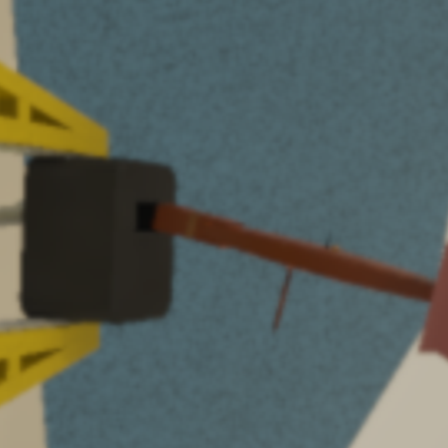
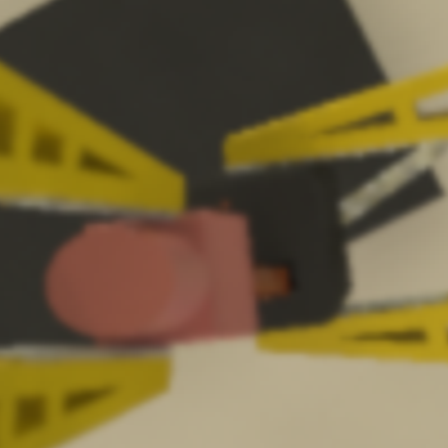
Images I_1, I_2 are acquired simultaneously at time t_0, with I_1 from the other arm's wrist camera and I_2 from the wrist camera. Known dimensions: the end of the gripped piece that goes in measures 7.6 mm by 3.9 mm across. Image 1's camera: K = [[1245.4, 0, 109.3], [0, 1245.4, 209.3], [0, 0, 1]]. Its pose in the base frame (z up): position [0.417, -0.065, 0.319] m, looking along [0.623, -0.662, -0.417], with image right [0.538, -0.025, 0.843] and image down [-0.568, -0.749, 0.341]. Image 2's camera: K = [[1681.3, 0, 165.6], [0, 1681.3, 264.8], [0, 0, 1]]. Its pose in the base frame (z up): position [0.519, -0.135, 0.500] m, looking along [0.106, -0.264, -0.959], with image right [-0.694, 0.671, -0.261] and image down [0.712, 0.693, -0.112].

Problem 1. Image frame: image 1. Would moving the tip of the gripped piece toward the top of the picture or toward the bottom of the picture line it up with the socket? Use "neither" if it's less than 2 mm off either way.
neither
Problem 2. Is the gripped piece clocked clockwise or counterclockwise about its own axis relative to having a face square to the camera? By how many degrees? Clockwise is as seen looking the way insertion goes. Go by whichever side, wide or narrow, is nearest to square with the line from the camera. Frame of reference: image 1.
Unclear from this view: probably between 18 deg clockwise and 13 deg counterclockwise. A closer look or another angle would help.
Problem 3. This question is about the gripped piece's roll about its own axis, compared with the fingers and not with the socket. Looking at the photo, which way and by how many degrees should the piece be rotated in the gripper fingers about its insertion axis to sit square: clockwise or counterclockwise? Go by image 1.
clockwise, 10°
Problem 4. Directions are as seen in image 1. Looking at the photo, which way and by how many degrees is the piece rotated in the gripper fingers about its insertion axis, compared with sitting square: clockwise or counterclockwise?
counterclockwise, 10°
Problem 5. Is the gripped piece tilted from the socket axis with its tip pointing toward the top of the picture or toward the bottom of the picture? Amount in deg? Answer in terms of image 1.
13 deg up
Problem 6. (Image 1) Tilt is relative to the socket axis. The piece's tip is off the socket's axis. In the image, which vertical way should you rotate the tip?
Down
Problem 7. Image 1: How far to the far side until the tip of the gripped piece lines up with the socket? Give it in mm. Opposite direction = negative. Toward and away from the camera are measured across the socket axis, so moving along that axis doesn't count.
0
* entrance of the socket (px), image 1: (147, 216)
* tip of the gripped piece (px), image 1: (165, 216)
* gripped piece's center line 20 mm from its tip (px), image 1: (288, 251)
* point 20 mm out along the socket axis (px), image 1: (273, 221)
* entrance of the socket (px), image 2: (267, 279)
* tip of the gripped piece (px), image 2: (264, 284)
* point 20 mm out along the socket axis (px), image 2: (242, 309)
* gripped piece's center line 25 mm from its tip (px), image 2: (225, 284)
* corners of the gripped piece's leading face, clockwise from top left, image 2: (238, 274), (286, 269), (289, 294), (241, 300)
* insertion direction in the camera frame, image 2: [0.24, -0.20, 0.95]
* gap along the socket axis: 3 mm
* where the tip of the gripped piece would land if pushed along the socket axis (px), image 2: (267, 280)
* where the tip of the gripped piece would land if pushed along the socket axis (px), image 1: (147, 215)
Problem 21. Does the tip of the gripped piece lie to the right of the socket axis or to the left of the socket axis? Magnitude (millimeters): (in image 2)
0 mm
